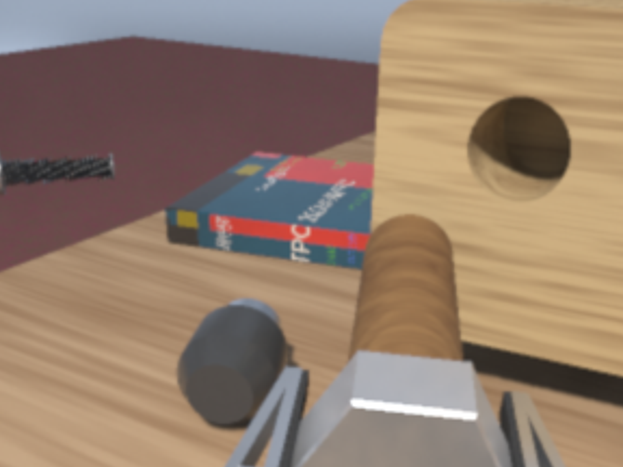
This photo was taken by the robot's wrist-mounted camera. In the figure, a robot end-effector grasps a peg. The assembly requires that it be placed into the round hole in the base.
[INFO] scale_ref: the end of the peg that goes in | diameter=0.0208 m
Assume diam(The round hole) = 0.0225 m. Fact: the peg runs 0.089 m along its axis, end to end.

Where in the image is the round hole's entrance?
(517, 151)
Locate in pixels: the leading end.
(408, 256)
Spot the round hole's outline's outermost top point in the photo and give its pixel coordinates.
(524, 96)
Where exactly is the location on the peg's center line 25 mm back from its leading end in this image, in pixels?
(407, 302)
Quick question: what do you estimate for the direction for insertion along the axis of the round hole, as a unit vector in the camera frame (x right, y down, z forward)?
[0.44, -0.45, 0.77]
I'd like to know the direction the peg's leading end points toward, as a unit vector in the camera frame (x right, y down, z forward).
[0.10, -0.53, 0.84]
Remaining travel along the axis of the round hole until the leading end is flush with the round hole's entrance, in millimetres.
5.7 mm
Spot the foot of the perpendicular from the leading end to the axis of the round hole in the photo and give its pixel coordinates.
(510, 157)
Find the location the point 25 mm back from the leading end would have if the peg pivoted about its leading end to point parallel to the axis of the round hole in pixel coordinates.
(366, 294)
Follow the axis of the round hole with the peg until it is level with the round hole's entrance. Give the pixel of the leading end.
(416, 249)
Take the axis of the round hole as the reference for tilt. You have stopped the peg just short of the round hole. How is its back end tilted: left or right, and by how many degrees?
Right, 20°
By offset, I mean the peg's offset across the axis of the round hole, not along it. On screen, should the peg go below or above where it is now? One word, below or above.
above
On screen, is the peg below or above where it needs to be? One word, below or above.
below
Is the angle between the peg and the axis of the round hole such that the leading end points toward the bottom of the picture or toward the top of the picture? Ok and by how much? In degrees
up, 2°
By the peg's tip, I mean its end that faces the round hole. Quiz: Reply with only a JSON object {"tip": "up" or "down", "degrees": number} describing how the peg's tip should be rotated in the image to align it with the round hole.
{"tip": "down", "degrees": 2}
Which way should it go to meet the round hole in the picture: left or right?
Right
